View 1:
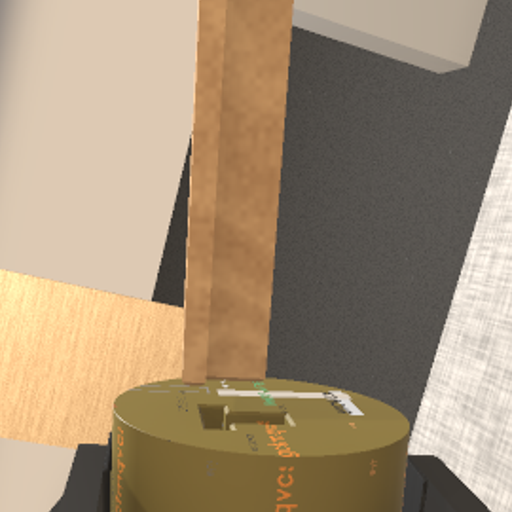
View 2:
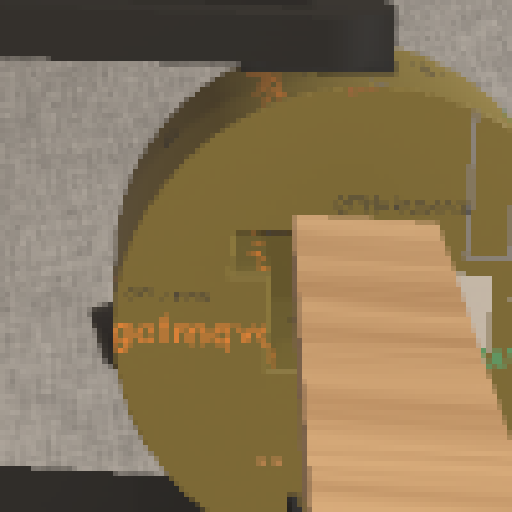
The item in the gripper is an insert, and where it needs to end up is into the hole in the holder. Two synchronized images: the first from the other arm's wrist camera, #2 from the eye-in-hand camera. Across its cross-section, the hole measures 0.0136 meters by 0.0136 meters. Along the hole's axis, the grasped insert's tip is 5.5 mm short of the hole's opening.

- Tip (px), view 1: (222, 376)
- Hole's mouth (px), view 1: (245, 417)
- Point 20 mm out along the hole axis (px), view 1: (252, 292)
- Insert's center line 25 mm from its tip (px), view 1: (231, 222)
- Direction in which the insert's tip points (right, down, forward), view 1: [-0.03, 0.97, 0.24]
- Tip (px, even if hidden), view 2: (359, 285)
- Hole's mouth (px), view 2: (303, 303)
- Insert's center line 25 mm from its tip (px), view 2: (374, 373)
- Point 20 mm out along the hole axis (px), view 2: (323, 371)
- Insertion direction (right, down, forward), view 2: [0.03, -0.25, 0.97]
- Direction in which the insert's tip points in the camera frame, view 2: [0.09, -0.25, 0.96]
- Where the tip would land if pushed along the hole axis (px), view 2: (353, 268)
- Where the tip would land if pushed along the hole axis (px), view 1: (220, 408)
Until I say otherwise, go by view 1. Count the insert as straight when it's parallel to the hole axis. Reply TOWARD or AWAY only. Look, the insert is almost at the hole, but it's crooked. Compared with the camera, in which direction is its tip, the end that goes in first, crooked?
AWAY
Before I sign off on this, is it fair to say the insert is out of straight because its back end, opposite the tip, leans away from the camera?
No
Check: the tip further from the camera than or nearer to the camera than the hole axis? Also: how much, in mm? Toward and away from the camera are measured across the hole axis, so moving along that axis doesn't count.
4.2 mm further
